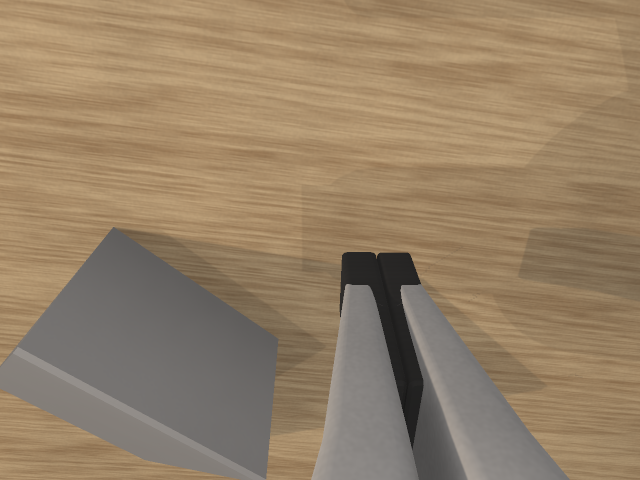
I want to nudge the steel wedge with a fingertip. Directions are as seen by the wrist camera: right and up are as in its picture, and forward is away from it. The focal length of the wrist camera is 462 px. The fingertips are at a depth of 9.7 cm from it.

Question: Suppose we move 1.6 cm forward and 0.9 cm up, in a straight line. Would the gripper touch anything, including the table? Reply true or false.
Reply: false
